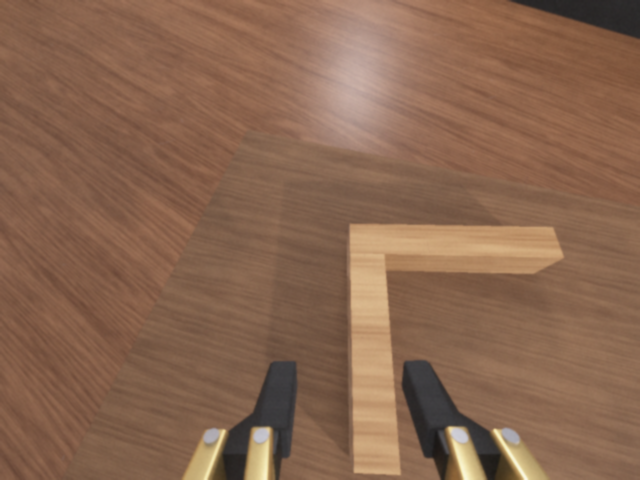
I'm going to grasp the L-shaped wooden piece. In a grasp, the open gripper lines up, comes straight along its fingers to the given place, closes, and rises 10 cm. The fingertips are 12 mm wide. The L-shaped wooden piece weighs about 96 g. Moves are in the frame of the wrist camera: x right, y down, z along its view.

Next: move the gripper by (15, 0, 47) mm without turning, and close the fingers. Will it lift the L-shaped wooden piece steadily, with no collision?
Yes

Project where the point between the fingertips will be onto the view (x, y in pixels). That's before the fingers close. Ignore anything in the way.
(367, 337)
